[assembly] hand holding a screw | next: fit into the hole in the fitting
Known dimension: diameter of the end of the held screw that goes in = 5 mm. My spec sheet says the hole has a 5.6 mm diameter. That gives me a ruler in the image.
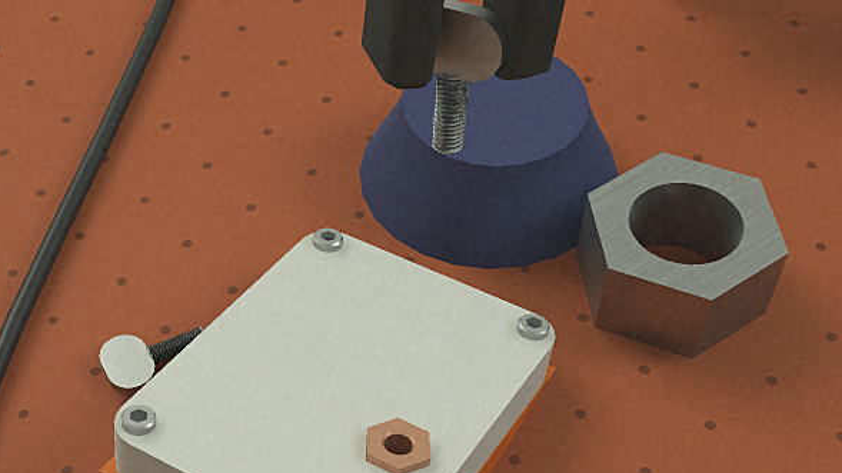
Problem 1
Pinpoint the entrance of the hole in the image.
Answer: (398, 442)
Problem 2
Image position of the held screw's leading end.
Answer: (447, 145)
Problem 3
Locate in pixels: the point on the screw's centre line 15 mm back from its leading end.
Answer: (454, 60)
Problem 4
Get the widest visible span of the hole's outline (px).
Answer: 29
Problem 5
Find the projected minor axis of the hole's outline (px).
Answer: 21
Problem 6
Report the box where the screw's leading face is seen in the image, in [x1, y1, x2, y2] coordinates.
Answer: [432, 137, 462, 154]
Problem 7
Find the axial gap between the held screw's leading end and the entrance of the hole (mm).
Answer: 66
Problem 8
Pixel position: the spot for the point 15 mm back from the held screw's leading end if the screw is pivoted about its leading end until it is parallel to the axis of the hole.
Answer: (462, 59)
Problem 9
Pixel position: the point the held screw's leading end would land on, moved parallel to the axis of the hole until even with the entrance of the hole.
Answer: (396, 437)
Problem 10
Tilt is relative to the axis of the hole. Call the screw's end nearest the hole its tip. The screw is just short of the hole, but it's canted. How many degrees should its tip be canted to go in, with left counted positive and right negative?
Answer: +4°
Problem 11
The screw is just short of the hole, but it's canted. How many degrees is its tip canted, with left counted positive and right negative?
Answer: -4°
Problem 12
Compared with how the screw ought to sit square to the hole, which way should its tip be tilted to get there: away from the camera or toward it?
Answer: Toward it
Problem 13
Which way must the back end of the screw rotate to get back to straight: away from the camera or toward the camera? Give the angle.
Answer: Away from the camera, 2°
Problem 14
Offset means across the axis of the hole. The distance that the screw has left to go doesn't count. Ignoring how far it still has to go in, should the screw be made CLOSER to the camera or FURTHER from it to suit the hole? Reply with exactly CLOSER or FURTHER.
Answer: CLOSER
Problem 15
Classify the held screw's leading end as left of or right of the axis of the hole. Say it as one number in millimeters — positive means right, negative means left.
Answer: -1
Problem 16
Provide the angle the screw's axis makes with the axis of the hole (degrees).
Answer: 5
